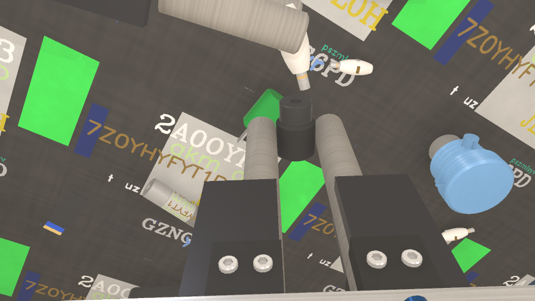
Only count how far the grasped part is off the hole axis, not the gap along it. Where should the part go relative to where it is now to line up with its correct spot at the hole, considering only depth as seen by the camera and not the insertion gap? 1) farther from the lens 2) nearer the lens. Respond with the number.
2
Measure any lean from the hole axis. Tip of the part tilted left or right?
Right
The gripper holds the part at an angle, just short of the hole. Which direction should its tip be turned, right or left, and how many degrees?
Left, 14 degrees
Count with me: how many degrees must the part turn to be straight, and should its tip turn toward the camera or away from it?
8 degrees, away from the camera.
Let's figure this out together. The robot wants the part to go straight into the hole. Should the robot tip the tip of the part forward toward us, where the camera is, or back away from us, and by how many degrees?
Back away from us, 8 degrees.
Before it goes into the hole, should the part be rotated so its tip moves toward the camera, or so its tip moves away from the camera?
It should be rotated so its tip moves away from the camera.
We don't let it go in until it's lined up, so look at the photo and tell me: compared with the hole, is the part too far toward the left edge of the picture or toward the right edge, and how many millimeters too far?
Toward the right edge, 3.8 mm
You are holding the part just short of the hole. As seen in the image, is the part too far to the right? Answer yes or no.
Yes
